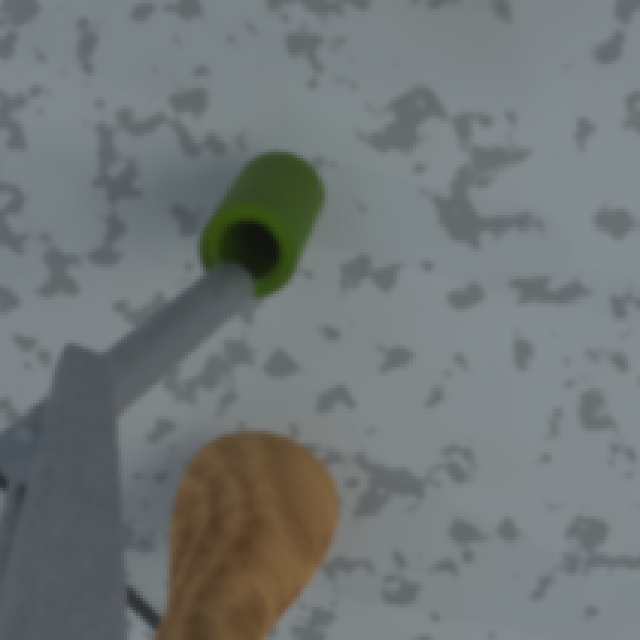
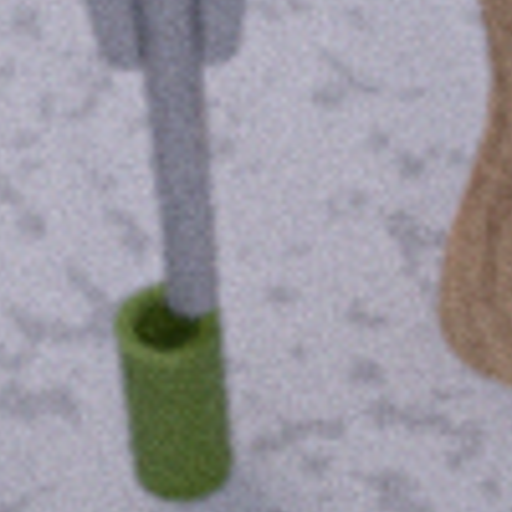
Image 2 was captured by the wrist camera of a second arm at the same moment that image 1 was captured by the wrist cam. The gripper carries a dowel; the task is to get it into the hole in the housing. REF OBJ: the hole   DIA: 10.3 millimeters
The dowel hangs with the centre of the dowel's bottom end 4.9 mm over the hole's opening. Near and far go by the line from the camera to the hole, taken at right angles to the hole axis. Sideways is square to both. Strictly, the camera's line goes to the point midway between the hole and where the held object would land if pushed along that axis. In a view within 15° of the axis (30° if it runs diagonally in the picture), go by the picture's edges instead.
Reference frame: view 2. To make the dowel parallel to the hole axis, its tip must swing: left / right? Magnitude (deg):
right, 0.1 degrees

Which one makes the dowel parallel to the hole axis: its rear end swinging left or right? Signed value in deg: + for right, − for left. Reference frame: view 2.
-0.1

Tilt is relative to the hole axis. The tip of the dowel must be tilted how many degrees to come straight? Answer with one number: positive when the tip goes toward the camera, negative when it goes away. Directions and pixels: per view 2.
+9.6°

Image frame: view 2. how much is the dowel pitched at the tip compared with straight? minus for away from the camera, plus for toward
-9.6°

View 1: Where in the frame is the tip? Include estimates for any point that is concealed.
(232, 284)

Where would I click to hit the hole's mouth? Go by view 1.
(247, 252)

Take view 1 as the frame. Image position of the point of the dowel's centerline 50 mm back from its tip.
(104, 389)

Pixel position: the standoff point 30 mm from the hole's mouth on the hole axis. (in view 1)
(210, 321)

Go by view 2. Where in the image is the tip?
(193, 295)

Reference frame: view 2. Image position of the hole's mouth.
(167, 321)

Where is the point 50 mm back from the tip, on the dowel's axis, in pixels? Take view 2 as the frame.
(173, 76)

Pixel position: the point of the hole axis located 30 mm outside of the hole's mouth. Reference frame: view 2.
(151, 173)

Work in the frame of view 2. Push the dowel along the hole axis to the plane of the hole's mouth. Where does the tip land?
(195, 318)

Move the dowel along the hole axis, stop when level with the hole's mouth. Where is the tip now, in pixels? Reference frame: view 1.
(238, 273)

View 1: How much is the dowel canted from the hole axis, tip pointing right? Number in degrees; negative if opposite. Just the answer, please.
9.6

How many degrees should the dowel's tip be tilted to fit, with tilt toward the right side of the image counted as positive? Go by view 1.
-9.6°
